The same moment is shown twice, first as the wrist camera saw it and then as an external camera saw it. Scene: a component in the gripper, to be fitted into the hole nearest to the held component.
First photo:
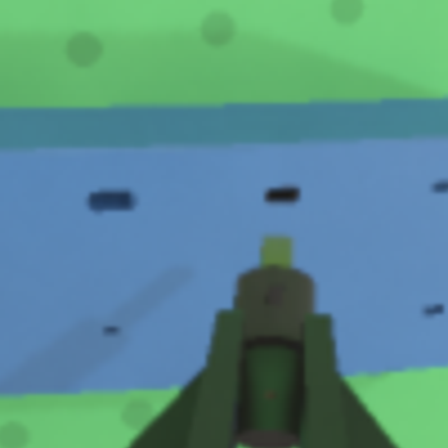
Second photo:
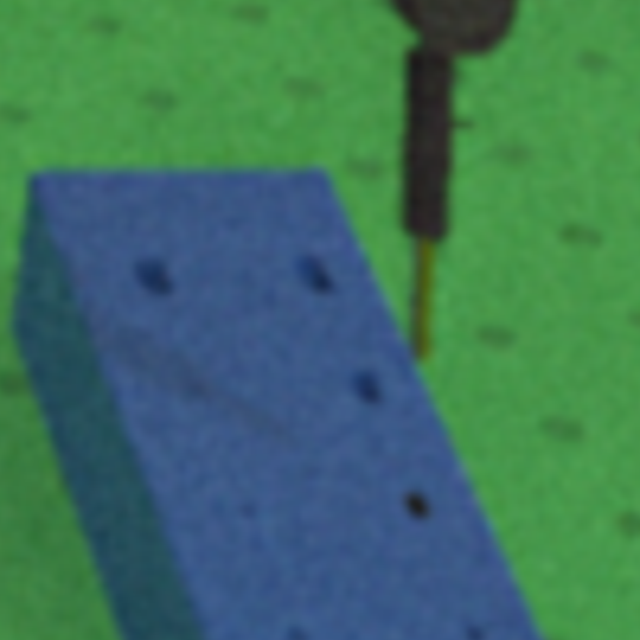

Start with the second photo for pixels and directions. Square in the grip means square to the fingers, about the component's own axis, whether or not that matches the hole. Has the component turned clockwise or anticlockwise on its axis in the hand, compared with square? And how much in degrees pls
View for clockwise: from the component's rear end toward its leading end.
Unclear from this view: probably between 26.0° clockwise and 11.0° anticlockwise. A closer look or another angle would help.
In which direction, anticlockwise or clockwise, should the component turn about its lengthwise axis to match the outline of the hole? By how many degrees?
Unclear from this view: probably between 23.0° clockwise and 14.0° anticlockwise. I'd look again from closer, or from another side.
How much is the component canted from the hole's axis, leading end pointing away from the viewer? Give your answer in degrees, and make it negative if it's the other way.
-14.0
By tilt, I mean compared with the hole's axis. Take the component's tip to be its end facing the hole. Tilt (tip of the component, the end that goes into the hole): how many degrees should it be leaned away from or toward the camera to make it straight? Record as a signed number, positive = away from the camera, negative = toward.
14.0°
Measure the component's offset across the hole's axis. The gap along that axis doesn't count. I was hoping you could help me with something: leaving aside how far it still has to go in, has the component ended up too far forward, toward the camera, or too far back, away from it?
back
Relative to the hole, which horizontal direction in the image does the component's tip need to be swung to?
Left
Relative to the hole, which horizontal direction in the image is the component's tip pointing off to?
Right
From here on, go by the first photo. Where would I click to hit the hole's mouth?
[282, 195]
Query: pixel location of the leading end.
[277, 241]
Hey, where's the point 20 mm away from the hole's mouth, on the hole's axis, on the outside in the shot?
[323, 243]
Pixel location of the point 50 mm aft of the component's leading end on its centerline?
[268, 431]
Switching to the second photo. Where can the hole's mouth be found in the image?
[417, 506]
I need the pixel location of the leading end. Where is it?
[420, 356]
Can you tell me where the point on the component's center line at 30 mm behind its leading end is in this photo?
[429, 89]
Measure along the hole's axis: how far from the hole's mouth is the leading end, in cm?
1.63 cm
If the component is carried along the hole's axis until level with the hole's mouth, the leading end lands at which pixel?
[400, 481]
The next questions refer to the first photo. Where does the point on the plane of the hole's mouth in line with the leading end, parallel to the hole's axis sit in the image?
[248, 201]
